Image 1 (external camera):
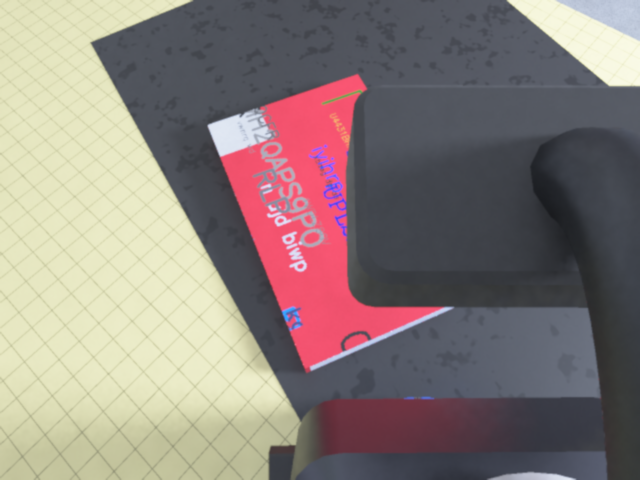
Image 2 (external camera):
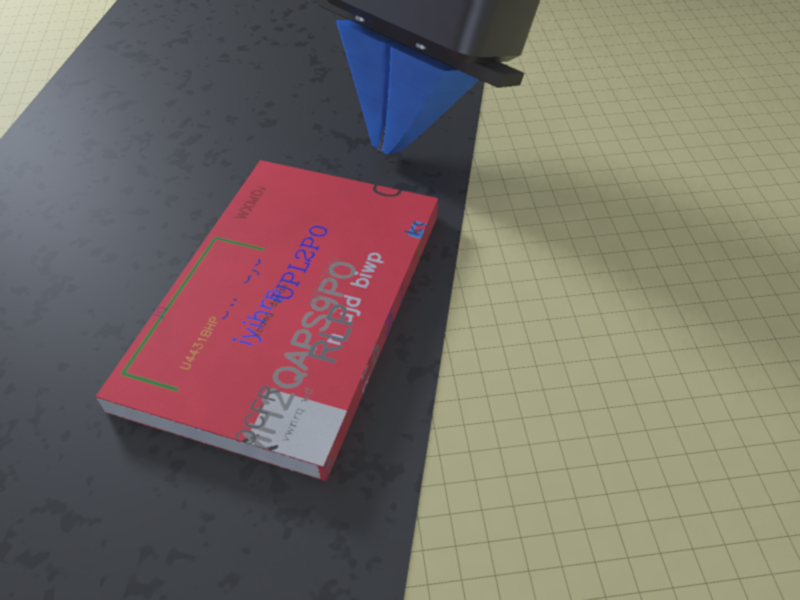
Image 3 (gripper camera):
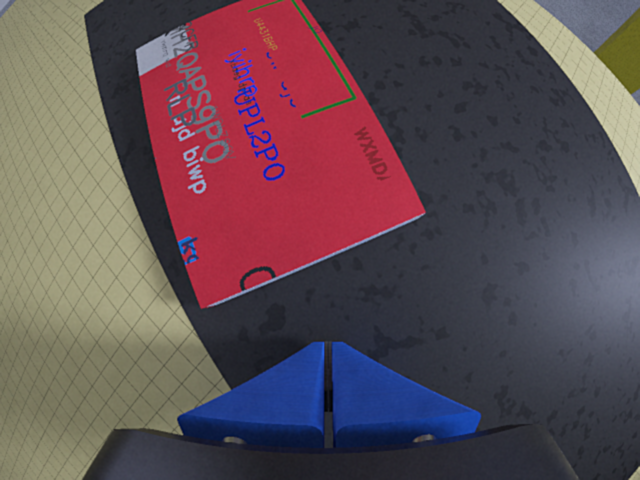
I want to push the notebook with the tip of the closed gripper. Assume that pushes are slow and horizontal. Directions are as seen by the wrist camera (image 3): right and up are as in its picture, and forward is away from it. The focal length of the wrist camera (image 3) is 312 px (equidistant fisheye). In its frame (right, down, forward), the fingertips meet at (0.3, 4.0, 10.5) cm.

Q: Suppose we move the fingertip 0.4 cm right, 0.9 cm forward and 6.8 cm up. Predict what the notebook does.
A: It slides, and turns counterclockwise by about 15° (seen from above).
